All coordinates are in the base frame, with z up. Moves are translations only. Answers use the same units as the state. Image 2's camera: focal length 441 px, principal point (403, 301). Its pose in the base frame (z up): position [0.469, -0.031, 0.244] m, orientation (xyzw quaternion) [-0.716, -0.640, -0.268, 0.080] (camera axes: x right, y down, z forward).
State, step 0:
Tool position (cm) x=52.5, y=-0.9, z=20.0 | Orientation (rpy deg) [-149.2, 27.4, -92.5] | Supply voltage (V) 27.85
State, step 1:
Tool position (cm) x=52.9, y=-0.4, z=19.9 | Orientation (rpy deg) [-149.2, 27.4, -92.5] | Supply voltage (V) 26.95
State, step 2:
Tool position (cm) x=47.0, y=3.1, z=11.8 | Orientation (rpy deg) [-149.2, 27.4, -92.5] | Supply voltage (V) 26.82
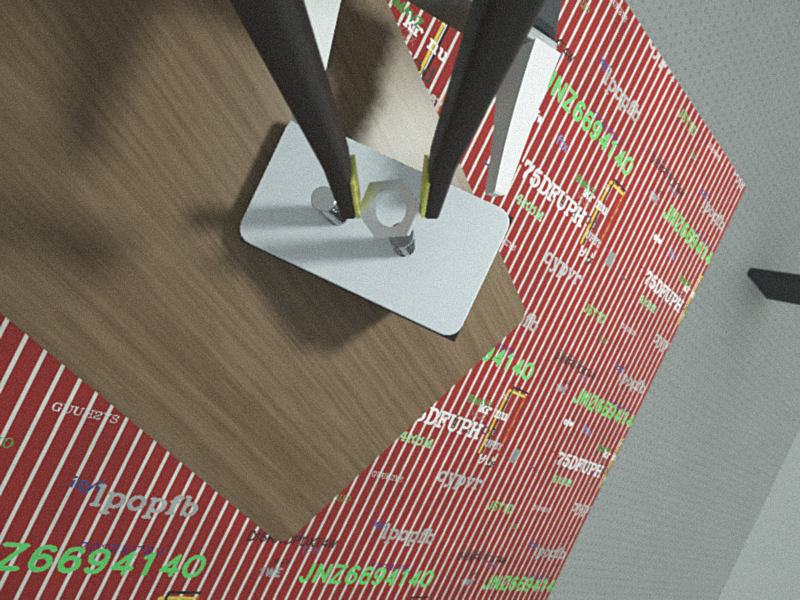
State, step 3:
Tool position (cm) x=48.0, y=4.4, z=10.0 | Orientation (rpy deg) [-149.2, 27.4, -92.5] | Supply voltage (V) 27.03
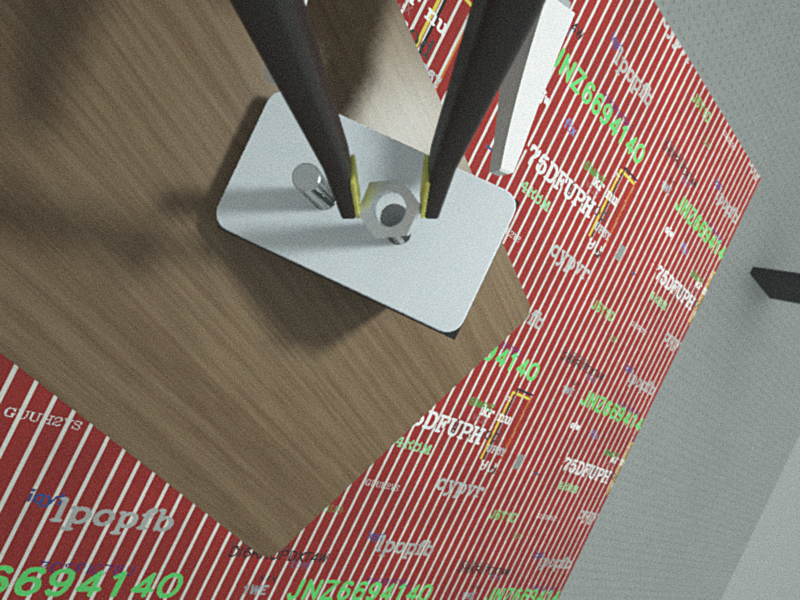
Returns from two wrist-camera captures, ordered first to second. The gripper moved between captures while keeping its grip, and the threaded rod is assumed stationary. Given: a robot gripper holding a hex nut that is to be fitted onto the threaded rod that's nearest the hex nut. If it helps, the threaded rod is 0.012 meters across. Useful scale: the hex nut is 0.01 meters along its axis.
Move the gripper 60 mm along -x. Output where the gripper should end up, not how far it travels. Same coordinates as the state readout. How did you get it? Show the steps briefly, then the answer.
Now at x=48.0, y=4.4, z=10.0
Move by x=-6.0, y=0.0, z=0.0
x: 48.0 - 6.0 = 42.0
y: 4.4 + 0.0 = 4.4
z: 10.0 + 0.0 = 10.0
So: x=42.0, y=4.4, z=10.0

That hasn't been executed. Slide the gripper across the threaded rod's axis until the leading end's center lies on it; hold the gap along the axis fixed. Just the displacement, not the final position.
x=0.0, y=0.0, z=0.0
